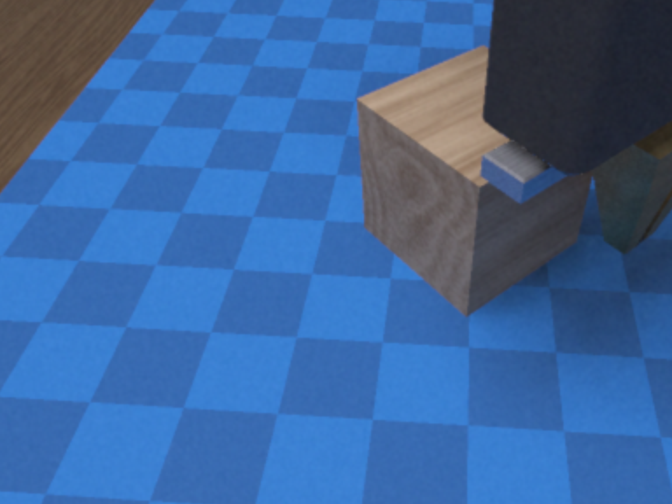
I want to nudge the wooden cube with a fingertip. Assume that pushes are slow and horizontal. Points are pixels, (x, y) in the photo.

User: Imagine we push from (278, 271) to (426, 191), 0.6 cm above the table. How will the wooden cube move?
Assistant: It slides, and turns clockwise by about 40° (seen from above).
